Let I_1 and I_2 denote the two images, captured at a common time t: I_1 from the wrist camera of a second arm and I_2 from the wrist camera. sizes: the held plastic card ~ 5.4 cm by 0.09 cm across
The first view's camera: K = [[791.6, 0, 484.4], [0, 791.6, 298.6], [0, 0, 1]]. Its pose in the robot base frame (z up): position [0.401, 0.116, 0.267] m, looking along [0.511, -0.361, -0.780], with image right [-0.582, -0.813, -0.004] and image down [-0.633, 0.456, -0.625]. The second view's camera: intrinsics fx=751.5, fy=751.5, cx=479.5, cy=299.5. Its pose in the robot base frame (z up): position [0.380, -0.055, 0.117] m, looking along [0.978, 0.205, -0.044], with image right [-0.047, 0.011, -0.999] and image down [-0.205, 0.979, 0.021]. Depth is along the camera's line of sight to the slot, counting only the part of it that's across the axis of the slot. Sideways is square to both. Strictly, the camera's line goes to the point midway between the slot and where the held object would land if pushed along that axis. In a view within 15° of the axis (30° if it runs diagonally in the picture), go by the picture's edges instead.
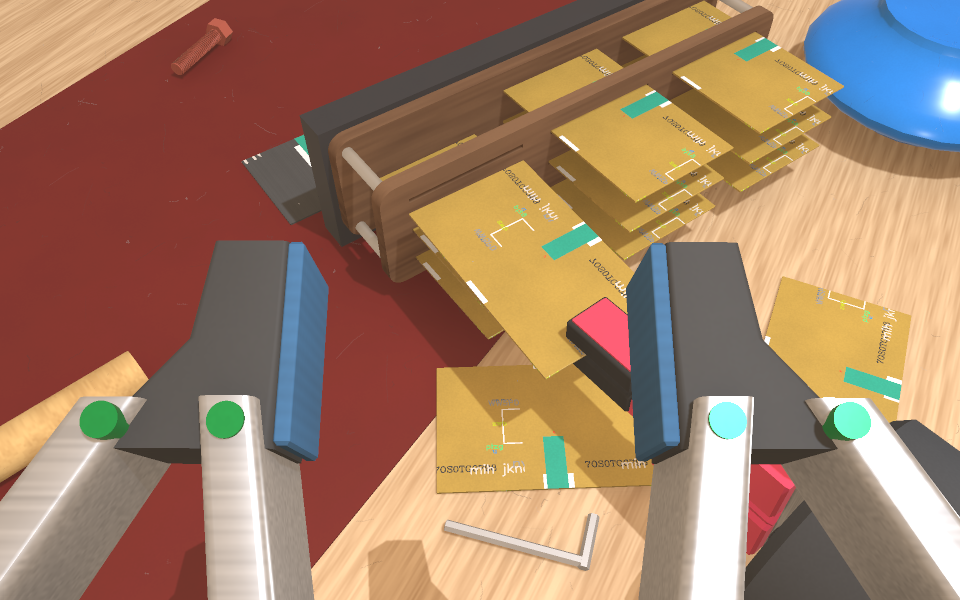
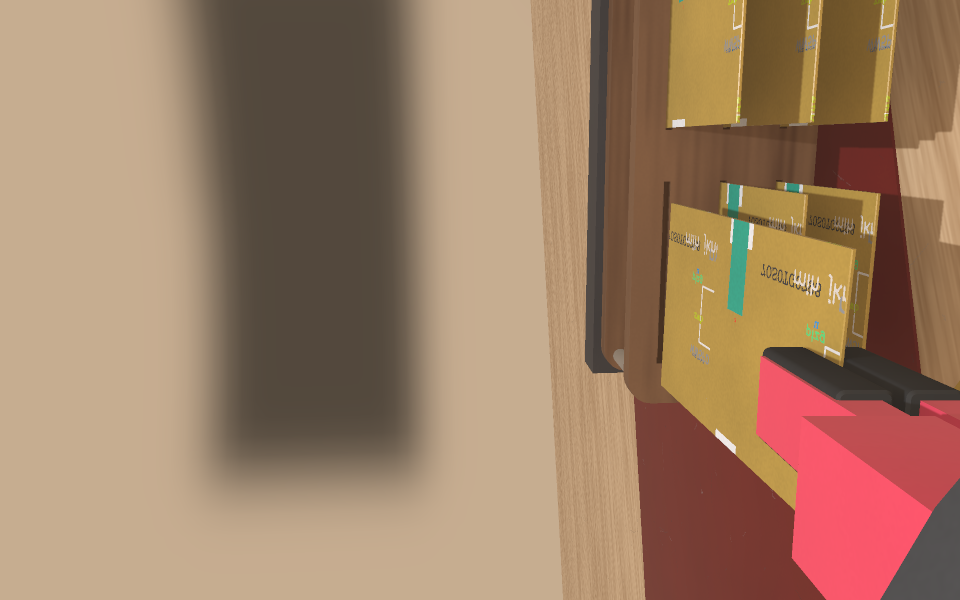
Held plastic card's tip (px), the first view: [467, 186]
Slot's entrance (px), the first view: [467, 172]
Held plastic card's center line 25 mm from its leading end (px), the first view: [504, 227]
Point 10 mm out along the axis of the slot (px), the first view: [482, 186]
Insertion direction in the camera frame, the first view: [-0.58, -0.63, 0.51]
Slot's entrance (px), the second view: [663, 274]
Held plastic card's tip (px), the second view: [667, 296]
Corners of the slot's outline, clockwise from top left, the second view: [663, 182], [670, 182], [663, 362], [656, 362]
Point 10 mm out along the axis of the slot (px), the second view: [673, 280]
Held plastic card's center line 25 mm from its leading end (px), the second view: [701, 316]
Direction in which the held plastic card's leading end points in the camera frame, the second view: [-0.12, -0.22, 0.97]
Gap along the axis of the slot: 7.2 mm
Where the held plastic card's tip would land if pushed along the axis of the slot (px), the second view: [660, 291]
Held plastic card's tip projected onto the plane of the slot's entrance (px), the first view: [457, 176]

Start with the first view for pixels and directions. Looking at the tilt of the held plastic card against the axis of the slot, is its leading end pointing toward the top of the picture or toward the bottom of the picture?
Up

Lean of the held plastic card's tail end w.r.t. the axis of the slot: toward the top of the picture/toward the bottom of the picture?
Down

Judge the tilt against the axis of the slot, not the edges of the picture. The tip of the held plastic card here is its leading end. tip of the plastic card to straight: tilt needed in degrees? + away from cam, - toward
+3°

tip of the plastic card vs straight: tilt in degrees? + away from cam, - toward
-3°

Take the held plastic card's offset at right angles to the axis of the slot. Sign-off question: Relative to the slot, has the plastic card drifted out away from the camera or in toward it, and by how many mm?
In toward the camera, 3.3 mm

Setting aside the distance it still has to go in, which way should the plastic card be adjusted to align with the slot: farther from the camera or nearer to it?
Farther
